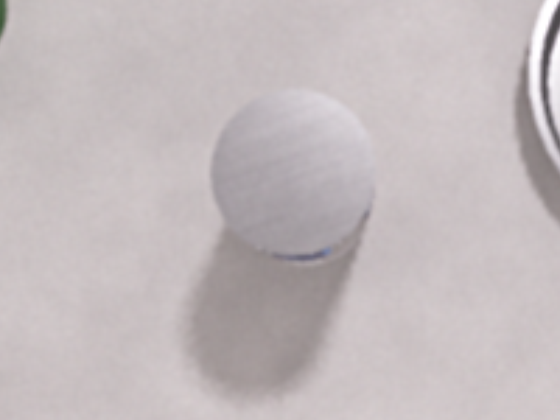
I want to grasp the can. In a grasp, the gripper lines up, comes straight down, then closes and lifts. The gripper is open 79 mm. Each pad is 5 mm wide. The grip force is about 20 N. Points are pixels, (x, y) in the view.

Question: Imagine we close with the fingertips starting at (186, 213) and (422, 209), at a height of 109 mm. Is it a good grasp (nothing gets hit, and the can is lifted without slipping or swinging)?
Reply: Yes.
